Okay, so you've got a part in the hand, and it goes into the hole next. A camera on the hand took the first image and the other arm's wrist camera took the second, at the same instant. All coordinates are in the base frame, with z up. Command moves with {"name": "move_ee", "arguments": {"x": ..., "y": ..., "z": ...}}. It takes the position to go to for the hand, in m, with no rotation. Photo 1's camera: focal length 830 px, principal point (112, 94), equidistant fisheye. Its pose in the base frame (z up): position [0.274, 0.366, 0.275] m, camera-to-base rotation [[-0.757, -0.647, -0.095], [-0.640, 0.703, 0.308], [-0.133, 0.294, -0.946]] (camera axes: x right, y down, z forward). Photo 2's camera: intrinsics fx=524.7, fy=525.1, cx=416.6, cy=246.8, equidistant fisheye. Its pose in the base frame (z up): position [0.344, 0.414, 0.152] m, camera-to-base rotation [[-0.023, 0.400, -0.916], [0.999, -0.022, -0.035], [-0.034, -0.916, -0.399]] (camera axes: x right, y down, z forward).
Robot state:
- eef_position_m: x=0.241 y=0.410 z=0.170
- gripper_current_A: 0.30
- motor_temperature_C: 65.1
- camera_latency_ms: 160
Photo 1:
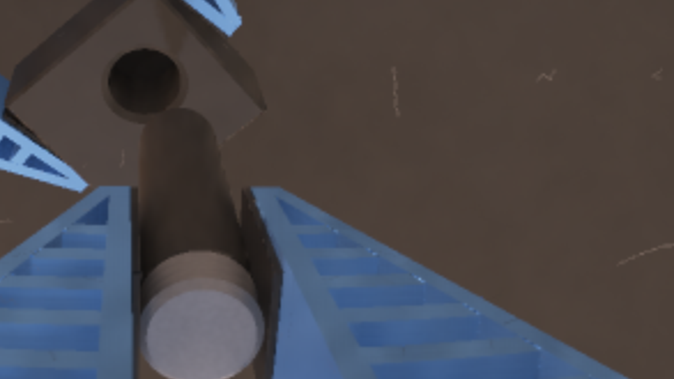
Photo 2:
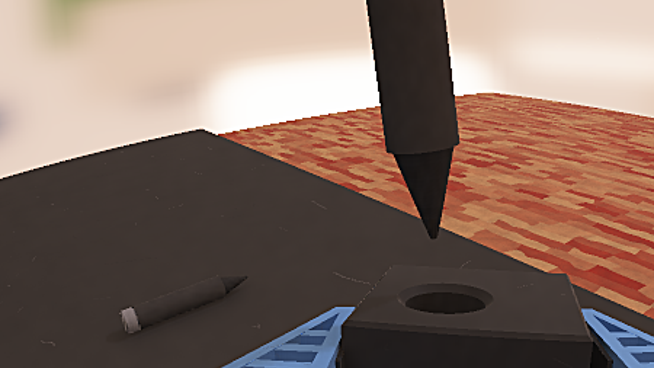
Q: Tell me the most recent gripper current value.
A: 0.30 A
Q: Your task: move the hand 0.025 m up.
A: {"name": "move_ee", "arguments": {"x": 0.241, "y": 0.410, "z": 0.195}}
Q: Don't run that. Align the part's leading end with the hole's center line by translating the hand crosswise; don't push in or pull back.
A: {"name": "move_ee", "arguments": {"x": 0.247, "y": 0.413, "z": 0.171}}
